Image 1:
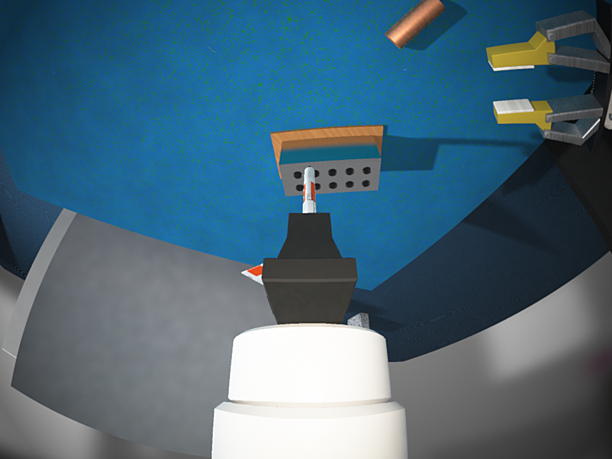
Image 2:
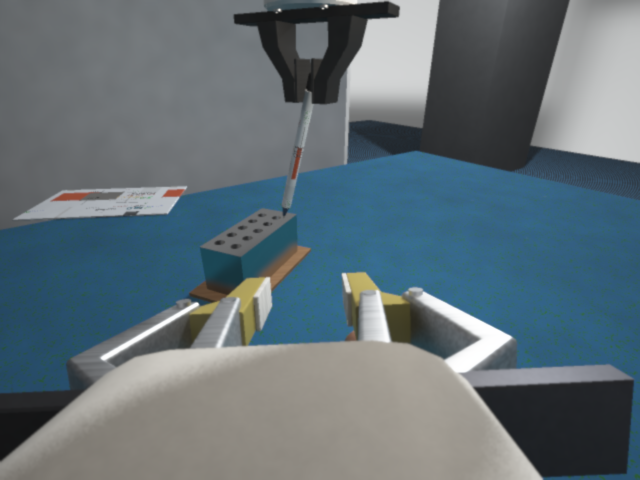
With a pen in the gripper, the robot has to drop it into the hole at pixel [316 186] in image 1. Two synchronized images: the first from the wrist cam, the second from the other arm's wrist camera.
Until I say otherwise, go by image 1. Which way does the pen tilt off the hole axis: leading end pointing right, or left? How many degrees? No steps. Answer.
0°
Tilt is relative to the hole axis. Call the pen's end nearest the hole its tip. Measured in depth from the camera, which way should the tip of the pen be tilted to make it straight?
Toward the camera
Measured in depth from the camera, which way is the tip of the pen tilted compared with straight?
Away from the camera
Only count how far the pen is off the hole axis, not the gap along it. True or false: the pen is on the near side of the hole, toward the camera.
True
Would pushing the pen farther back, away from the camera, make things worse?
No
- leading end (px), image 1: (309, 165)
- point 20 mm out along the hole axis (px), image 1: (316, 201)
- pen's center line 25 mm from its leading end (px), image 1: (309, 177)
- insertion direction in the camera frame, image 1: [0.00, -0.77, 0.64]
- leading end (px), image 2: (283, 218)
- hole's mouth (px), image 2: (252, 221)
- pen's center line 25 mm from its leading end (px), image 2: (288, 193)
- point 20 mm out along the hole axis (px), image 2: (250, 200)
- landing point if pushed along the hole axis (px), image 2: (283, 225)
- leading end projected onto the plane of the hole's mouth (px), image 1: (309, 161)
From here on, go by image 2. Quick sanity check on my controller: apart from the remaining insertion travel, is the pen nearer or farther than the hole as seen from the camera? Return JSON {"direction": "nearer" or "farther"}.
{"direction": "nearer"}
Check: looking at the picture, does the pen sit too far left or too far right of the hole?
Too far right
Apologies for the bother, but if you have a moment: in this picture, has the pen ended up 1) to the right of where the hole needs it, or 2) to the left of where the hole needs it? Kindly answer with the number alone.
1
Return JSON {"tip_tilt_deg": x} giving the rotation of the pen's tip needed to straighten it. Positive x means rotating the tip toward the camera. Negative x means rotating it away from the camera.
{"tip_tilt_deg": 10}
